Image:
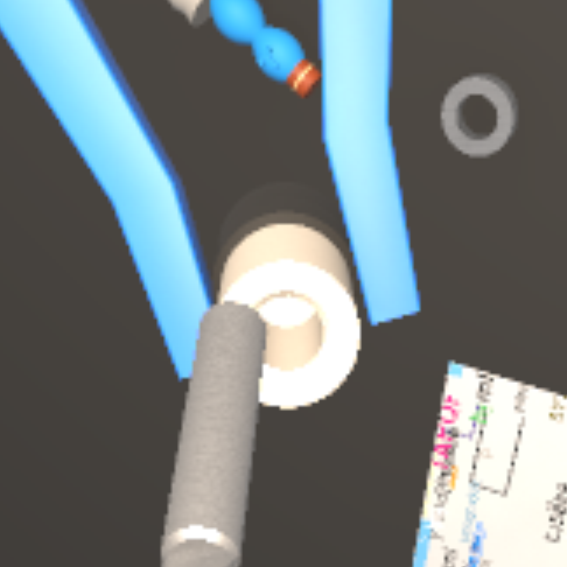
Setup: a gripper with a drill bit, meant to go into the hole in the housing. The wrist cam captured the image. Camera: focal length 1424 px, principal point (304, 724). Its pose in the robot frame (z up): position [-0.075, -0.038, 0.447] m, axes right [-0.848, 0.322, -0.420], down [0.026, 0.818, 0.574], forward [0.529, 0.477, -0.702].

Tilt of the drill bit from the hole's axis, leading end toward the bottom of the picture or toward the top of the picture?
up
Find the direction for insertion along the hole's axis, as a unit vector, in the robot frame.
[0.46, 0.00, -0.89]
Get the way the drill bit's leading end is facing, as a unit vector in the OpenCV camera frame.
[0.06, -0.77, 0.63]
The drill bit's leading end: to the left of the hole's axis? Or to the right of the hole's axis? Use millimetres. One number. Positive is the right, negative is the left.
-7.4
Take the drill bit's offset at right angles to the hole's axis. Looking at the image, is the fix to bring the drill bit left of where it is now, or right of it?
The fix is to bring it right.
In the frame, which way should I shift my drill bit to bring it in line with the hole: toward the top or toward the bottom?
bottom
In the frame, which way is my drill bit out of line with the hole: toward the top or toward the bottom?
top
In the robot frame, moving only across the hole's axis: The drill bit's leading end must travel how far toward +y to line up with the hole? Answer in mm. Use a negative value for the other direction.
5.1
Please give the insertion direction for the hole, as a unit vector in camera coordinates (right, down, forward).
[-0.02, -0.50, 0.87]
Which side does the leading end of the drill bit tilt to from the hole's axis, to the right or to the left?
right
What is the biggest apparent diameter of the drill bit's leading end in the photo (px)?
54 px
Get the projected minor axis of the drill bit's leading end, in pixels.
45 px
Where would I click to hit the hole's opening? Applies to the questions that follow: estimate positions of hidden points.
(287, 336)
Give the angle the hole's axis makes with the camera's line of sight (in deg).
15 degrees
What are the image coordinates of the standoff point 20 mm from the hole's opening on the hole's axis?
(287, 376)
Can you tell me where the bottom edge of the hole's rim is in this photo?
(287, 372)
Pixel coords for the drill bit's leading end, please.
(233, 326)
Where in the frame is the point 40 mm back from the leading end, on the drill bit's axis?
(205, 524)
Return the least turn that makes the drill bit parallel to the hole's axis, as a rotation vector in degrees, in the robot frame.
[16, -11, 8]
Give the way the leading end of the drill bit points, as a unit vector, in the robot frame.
[0.27, -0.31, -0.91]
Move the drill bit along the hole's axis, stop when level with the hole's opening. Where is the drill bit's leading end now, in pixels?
(234, 316)
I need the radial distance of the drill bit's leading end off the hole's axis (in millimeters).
7.9 mm
